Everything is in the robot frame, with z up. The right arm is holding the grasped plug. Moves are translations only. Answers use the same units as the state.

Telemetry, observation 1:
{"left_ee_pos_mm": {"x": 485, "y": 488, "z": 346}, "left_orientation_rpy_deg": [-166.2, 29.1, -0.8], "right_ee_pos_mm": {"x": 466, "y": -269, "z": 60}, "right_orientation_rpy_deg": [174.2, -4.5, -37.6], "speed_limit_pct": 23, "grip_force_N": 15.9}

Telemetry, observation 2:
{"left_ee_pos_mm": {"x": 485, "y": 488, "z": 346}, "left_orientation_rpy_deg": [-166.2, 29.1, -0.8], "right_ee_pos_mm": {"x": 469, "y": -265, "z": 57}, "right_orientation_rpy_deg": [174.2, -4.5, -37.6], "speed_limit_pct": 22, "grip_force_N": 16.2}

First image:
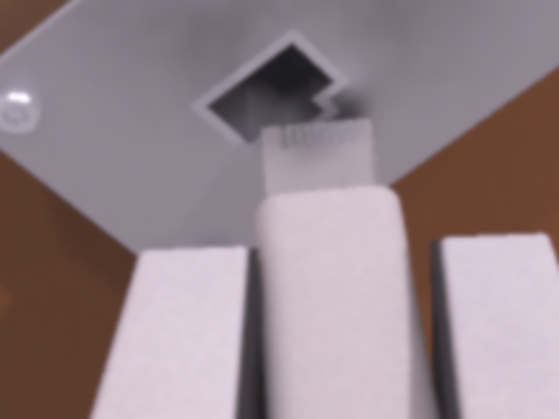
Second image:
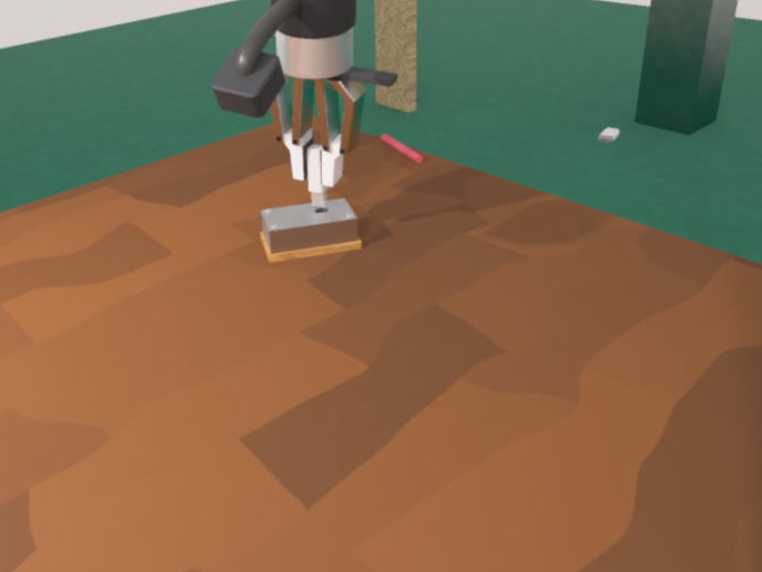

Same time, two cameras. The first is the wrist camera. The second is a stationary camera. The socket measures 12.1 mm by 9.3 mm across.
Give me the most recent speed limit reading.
22%
